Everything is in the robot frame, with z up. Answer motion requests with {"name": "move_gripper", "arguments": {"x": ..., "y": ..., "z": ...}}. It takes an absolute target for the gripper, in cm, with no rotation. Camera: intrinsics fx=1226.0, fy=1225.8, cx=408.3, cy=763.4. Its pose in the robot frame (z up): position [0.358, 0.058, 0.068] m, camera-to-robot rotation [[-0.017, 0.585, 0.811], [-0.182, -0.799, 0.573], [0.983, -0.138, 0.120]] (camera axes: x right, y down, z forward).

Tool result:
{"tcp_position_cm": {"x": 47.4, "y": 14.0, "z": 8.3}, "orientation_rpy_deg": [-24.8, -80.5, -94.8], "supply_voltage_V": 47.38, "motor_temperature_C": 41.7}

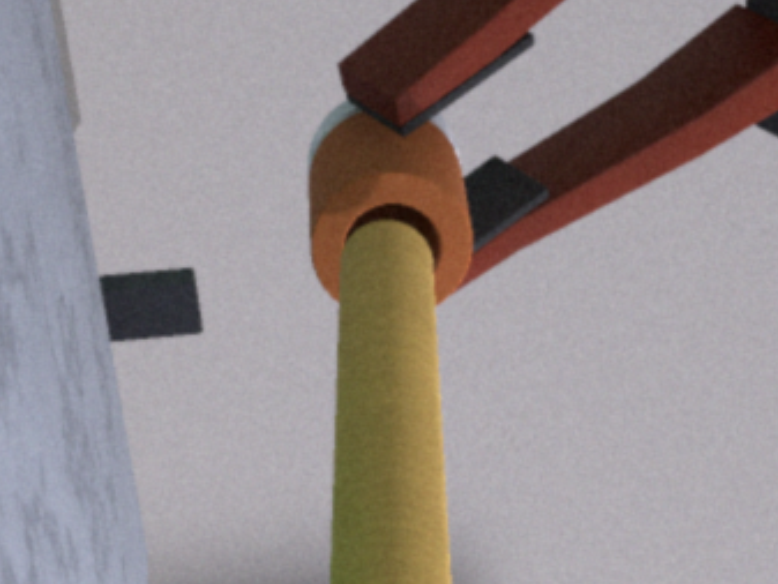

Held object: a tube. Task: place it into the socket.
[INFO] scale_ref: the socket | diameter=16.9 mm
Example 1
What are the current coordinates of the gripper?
{"x": 47.4, "y": 14.0, "z": 8.3}
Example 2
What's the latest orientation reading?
[-24.8, -80.5, -94.8]
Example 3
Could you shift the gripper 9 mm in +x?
{"name": "move_gripper", "arguments": {"x": 48.3, "y": 14.0, "z": 8.3}}
